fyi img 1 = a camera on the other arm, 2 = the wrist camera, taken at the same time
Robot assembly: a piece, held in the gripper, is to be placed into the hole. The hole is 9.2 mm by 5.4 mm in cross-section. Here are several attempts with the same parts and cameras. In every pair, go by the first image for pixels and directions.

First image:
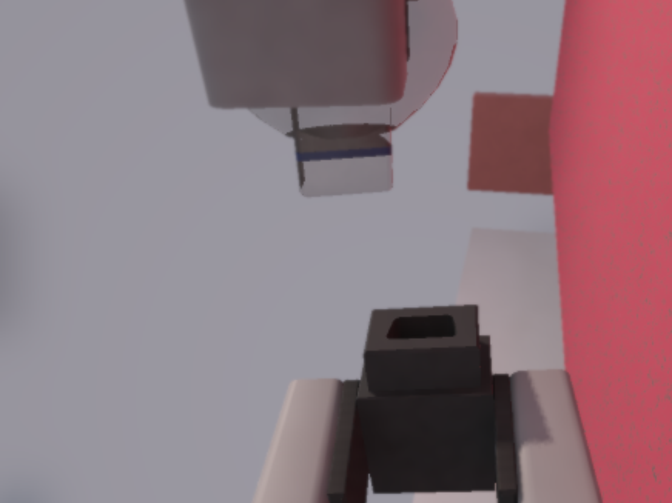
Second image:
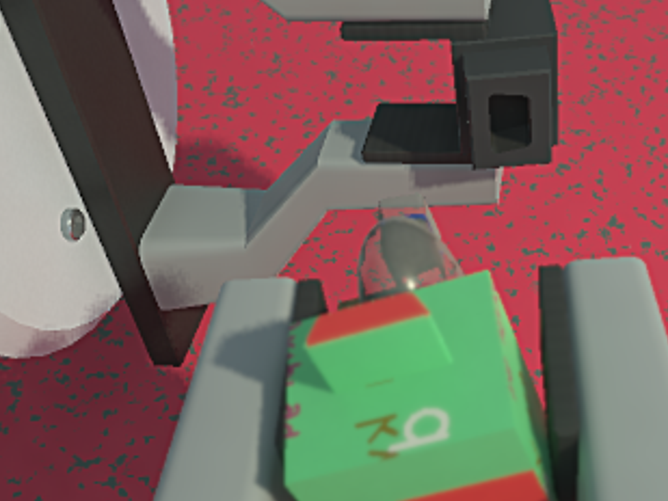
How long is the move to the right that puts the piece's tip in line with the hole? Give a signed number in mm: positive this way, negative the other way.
6.5
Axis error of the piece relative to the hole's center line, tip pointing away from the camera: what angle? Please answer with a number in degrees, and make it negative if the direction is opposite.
-2.6
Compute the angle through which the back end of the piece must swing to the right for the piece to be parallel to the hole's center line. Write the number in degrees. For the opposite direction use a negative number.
-4.1
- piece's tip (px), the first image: x=345, y=186

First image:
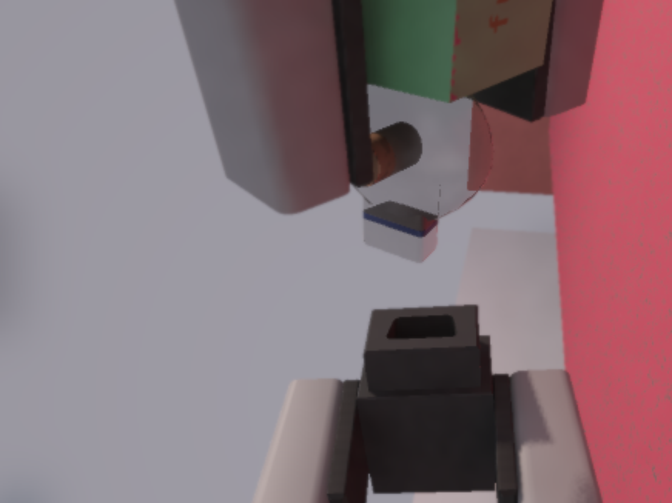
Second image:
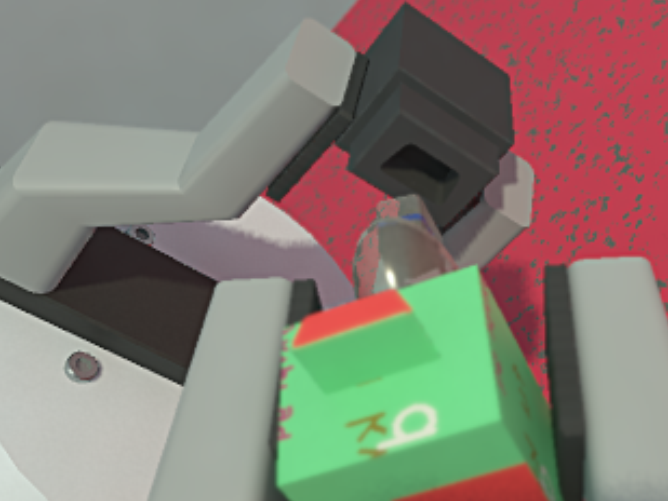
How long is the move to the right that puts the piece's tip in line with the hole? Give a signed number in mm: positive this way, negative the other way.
1.5
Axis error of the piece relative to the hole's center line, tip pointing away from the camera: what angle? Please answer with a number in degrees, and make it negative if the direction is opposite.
1.2
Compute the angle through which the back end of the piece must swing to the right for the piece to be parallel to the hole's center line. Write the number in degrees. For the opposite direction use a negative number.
-7.3
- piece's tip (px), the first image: x=401, y=246

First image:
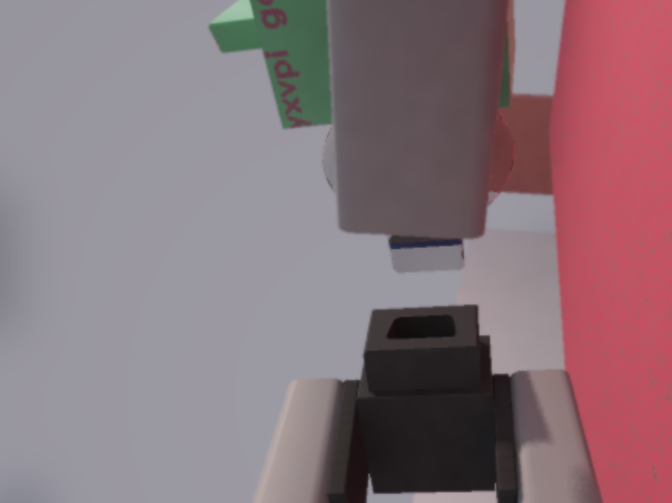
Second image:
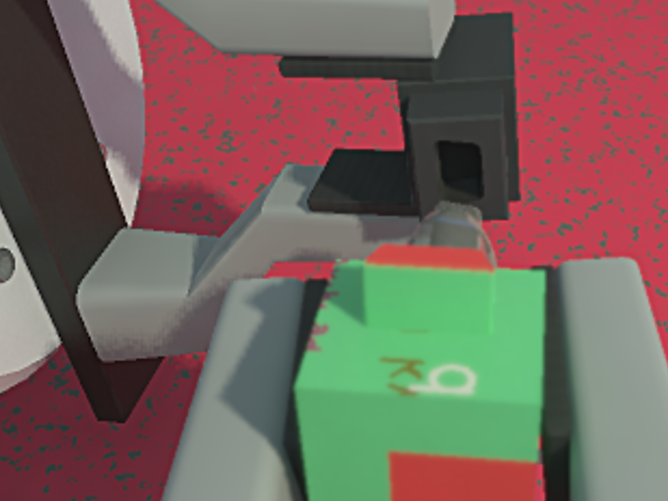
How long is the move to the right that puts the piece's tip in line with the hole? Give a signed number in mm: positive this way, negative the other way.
-1.8
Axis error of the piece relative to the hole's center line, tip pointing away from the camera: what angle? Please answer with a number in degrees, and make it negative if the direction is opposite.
3.0
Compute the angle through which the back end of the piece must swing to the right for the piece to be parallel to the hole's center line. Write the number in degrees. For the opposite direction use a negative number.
2.8
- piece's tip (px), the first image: x=430, y=261

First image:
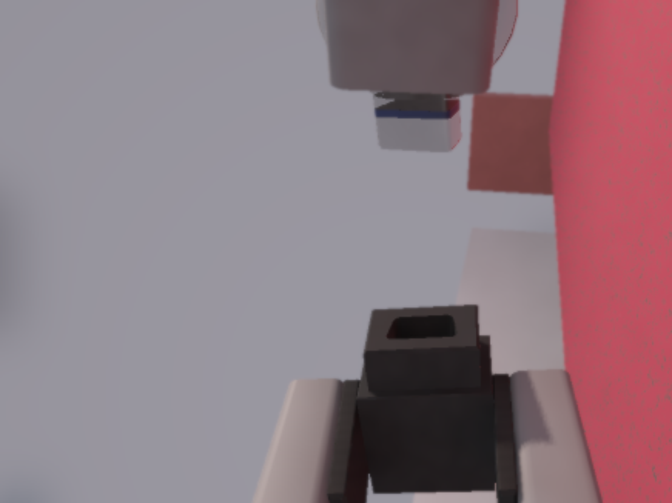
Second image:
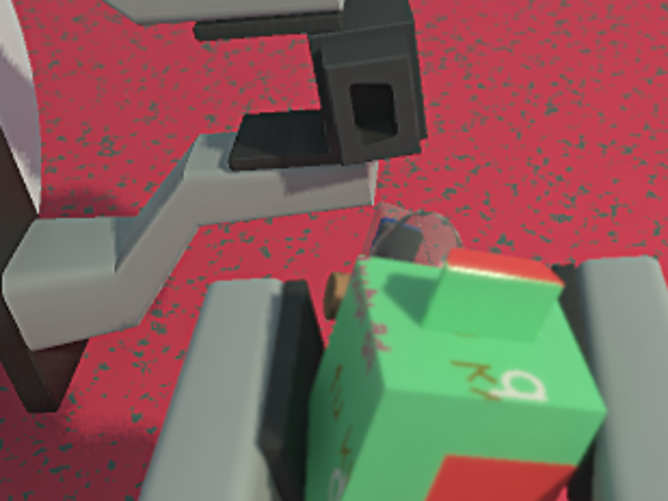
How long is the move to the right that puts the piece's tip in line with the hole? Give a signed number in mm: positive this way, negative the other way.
-2.0
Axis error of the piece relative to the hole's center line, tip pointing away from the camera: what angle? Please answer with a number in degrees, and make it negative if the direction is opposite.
-2.7
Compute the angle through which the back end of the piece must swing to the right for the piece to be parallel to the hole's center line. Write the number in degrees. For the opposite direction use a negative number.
-0.1
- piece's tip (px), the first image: x=422, y=144

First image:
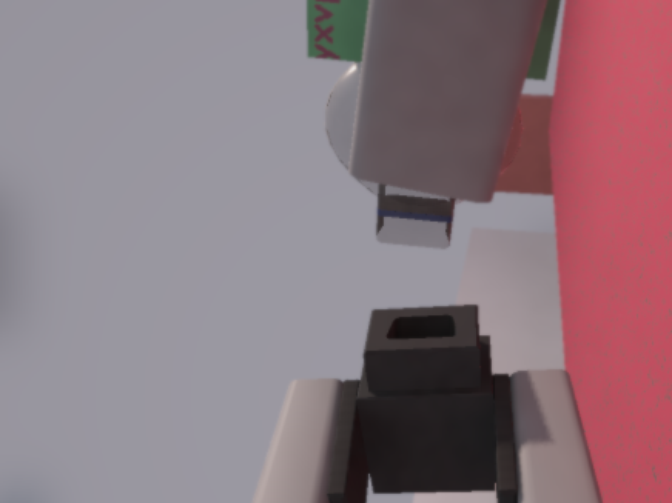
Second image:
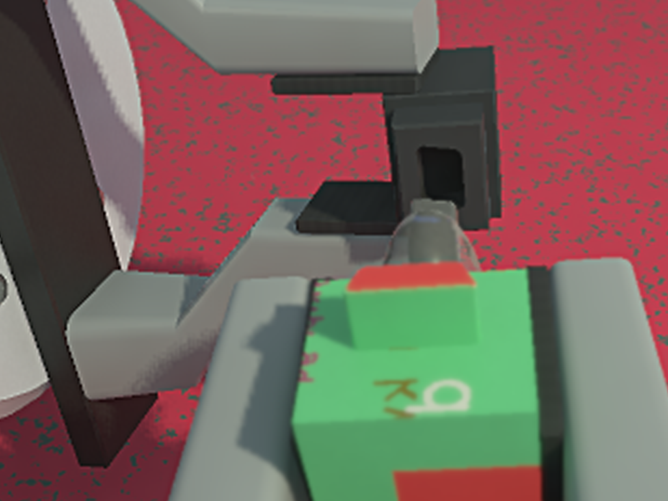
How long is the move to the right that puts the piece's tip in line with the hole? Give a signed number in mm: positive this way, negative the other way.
0.1
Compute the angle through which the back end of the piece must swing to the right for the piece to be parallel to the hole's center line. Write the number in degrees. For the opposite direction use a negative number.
-9.9
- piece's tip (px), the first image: x=413, y=237
